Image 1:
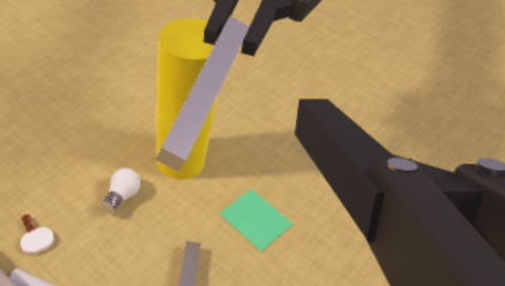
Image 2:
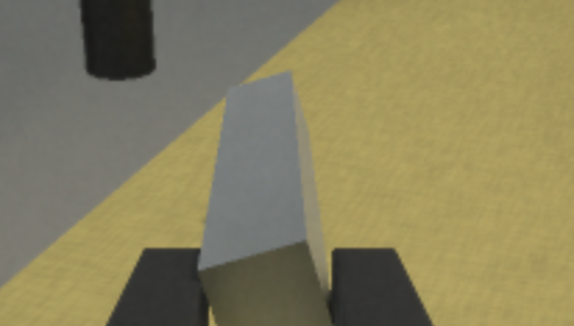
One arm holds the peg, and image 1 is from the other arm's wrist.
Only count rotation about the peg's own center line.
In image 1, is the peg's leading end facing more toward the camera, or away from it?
toward
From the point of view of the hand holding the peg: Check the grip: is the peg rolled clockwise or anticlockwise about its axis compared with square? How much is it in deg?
17° anticlockwise
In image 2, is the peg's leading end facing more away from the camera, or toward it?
away
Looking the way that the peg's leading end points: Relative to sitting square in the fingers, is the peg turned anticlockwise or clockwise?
anticlockwise
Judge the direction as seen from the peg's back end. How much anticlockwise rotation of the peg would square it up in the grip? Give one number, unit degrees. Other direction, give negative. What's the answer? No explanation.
-17
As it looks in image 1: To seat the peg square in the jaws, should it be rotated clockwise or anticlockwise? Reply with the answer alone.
anticlockwise
